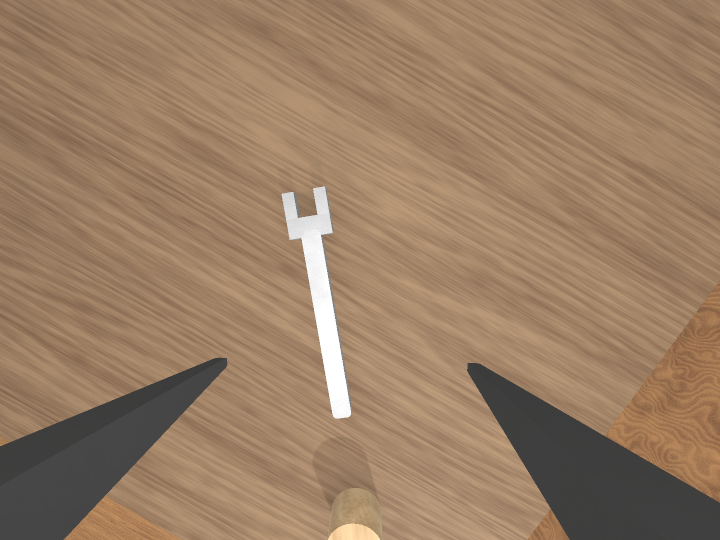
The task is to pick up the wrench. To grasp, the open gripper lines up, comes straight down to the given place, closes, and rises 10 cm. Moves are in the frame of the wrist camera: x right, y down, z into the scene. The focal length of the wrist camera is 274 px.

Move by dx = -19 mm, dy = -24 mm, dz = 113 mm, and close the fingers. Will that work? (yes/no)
yes

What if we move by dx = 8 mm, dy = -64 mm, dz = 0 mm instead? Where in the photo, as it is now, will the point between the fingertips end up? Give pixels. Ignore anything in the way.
[365, 206]

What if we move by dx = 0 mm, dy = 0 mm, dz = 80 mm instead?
[351, 324]
